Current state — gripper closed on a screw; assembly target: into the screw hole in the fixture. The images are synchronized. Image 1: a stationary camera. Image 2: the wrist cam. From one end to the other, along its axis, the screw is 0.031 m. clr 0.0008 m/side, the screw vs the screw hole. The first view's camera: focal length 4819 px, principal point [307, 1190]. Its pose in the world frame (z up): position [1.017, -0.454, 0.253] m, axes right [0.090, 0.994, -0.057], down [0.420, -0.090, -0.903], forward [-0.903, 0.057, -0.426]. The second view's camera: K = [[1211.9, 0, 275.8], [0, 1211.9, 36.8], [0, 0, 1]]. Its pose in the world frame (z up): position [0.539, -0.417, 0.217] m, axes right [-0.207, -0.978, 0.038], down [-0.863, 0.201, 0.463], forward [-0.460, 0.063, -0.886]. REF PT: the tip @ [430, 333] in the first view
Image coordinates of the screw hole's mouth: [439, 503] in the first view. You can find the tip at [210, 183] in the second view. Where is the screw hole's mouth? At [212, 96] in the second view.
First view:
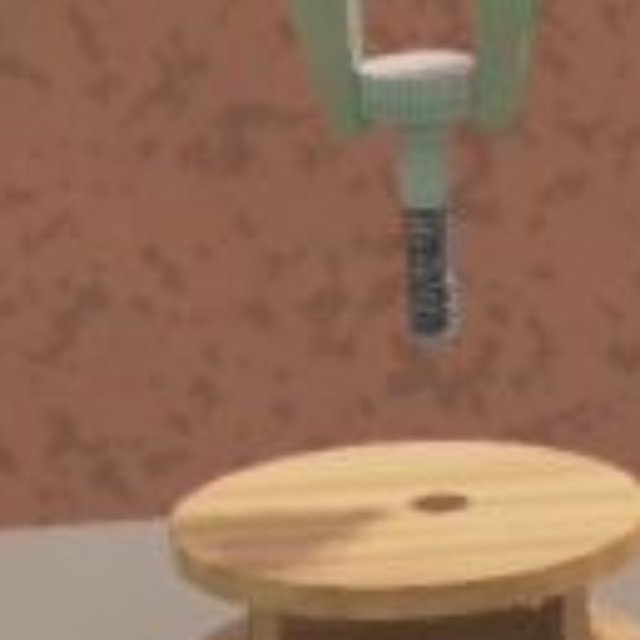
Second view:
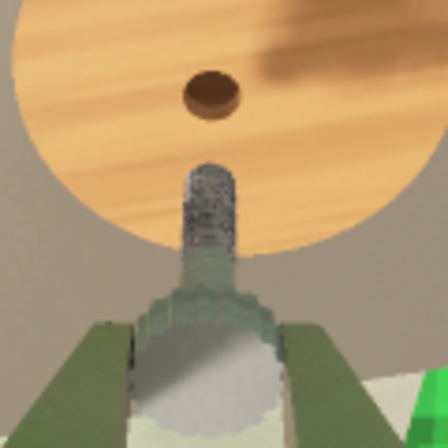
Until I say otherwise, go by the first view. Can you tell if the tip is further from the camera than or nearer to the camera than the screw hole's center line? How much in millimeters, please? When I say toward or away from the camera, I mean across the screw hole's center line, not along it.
Nearer, 1 mm
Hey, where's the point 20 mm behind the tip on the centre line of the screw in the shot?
[422, 164]
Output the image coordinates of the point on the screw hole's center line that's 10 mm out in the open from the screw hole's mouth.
[435, 422]
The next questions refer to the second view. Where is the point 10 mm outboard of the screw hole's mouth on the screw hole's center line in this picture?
[211, 137]
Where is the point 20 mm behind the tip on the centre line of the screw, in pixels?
[208, 298]
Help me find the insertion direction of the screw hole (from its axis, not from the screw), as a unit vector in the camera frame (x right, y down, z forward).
[-0.04, -0.46, 0.89]
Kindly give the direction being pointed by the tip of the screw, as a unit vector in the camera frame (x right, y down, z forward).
[-0.04, -0.46, 0.88]
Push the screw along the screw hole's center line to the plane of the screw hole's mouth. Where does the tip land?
[212, 90]
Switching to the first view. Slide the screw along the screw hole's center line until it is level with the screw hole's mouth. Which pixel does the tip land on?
[438, 505]
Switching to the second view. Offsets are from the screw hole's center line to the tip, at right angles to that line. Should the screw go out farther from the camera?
Yes
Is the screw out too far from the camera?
No
